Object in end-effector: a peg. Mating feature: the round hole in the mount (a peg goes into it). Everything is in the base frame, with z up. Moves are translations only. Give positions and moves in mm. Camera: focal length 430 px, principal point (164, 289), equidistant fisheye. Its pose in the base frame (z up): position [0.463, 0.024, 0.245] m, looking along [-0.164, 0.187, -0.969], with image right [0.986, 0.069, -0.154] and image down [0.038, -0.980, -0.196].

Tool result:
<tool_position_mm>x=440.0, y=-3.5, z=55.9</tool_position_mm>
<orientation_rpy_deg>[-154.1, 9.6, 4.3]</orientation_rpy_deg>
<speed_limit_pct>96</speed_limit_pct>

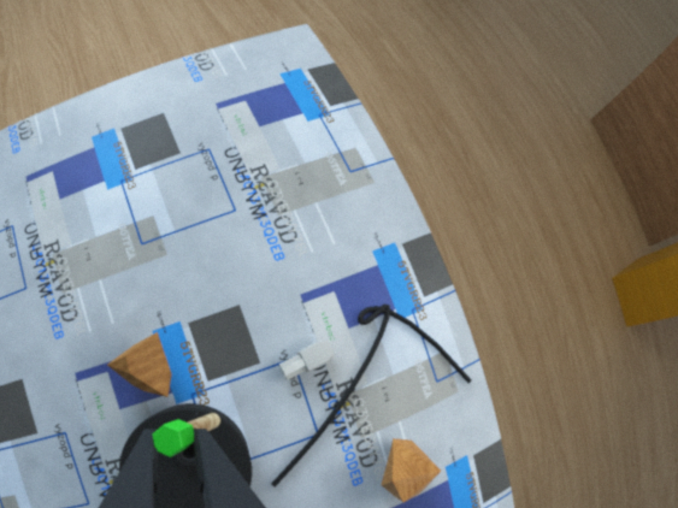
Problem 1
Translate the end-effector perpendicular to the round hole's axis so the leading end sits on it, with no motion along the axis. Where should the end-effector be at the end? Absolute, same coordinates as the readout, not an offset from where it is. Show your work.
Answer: Now at x=440.0, y=-3.5, z=55.9
Move by x=-12.2, y=-19.9, z=0.0
x: 440.0 - 12.2 = 427.8
y: -3.5 - 19.9 = -23.4
z: 55.9 + 0.0 = 55.9
Answer: x=427.8, y=-23.4, z=55.9
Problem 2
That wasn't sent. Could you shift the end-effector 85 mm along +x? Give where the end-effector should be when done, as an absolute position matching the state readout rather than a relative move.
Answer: x=525.0, y=-3.5, z=55.9
